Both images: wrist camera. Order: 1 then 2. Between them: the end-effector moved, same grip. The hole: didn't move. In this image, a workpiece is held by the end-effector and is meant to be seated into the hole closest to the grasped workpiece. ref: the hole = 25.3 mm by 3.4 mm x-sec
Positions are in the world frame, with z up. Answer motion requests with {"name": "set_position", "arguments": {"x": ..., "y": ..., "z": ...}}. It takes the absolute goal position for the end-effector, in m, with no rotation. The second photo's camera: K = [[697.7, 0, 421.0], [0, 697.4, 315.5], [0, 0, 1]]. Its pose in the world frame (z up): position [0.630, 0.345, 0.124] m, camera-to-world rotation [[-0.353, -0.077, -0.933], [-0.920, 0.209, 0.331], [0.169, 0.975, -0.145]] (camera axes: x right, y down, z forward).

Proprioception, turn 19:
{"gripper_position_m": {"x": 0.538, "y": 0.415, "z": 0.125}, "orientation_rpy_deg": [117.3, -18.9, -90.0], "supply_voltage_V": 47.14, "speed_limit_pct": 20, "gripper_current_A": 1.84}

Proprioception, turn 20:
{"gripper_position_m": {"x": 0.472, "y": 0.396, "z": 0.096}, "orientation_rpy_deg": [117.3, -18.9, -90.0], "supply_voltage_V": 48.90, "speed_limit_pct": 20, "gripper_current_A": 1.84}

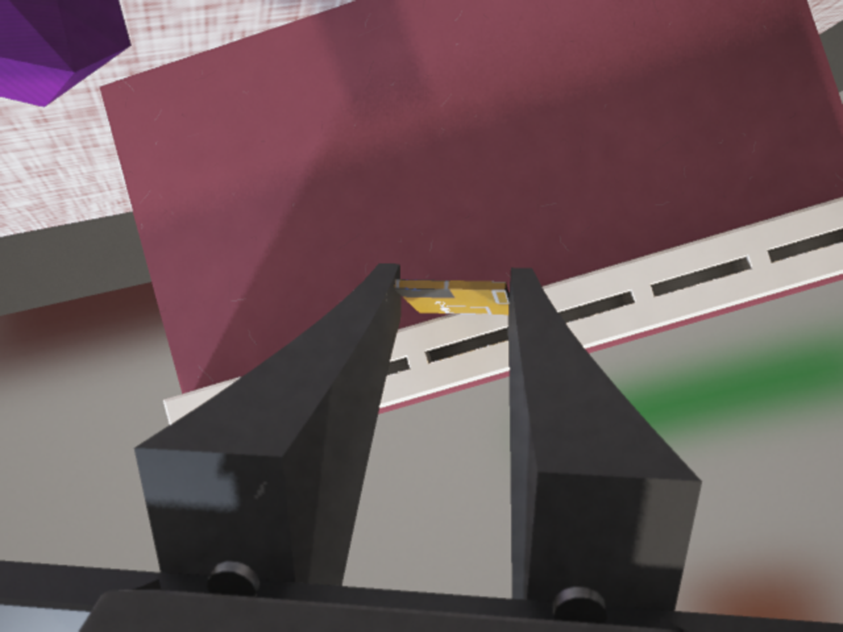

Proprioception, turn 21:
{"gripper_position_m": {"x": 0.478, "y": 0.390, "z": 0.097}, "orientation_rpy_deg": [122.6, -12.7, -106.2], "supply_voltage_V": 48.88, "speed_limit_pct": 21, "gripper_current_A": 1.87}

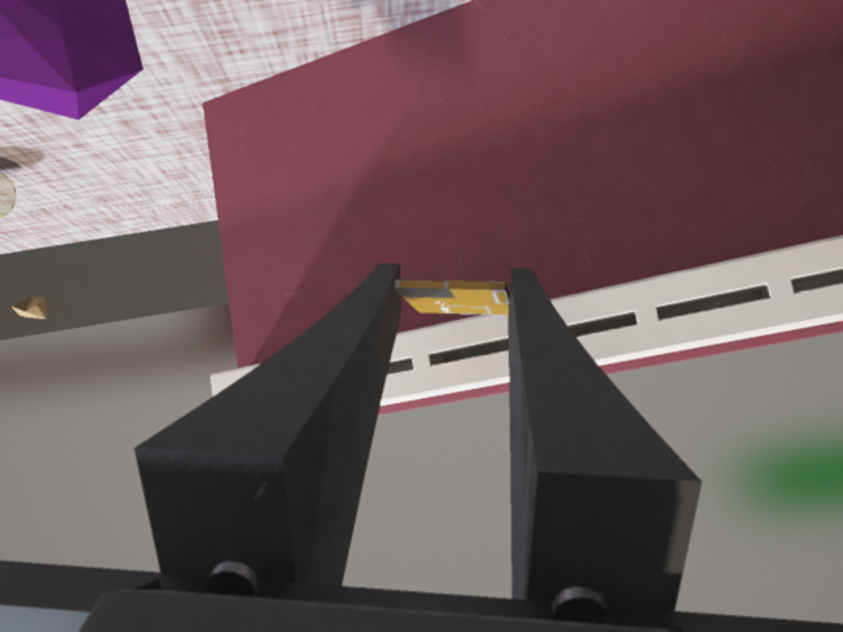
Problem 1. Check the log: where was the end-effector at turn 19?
{"x": 0.538, "y": 0.415, "z": 0.125}

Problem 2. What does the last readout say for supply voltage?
48.88 V
